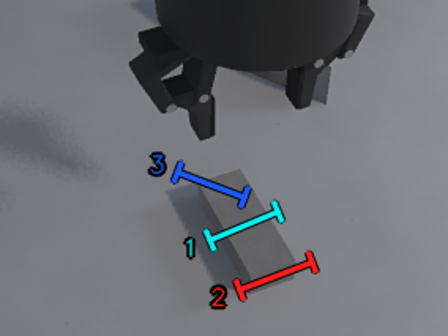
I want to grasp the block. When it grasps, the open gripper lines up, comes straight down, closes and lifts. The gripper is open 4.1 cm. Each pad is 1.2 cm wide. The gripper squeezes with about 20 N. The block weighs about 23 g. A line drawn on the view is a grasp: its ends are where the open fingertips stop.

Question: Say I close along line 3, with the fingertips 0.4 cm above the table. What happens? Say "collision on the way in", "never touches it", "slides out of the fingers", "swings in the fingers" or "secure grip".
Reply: collision on the way in
